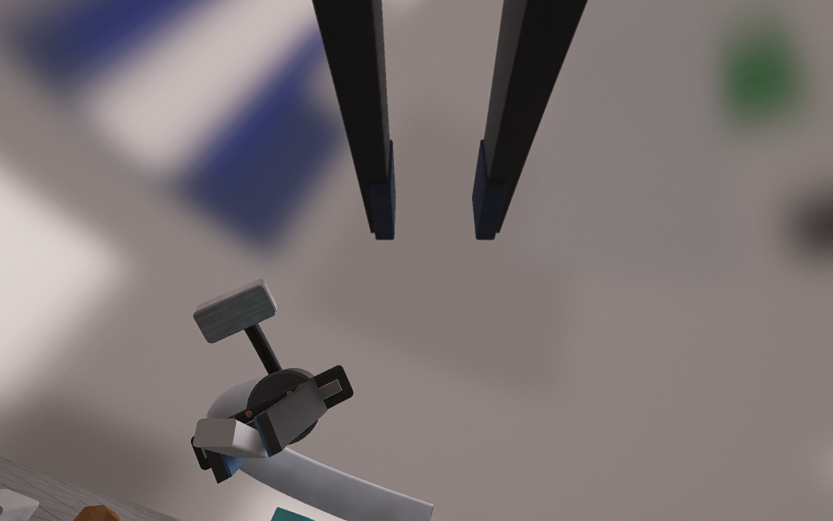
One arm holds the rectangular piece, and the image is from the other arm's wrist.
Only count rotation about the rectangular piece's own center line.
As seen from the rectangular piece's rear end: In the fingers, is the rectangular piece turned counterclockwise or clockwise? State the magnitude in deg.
counterclockwise, 27°

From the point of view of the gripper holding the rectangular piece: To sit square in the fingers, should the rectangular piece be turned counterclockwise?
no

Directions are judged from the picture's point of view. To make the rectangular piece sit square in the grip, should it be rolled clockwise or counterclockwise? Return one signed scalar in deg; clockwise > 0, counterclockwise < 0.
-27

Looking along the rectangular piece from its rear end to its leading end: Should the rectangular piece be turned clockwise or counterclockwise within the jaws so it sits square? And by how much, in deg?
clockwise, 27°

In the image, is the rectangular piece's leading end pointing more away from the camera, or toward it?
toward
